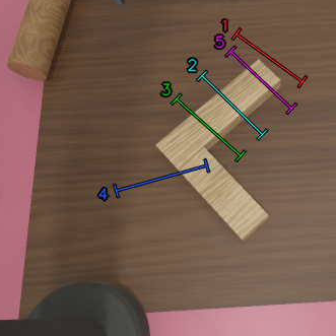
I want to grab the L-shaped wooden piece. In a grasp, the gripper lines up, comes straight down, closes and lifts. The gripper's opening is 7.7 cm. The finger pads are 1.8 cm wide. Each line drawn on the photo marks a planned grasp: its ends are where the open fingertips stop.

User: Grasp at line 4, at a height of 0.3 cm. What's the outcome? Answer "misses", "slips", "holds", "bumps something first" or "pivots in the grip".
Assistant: bumps something first
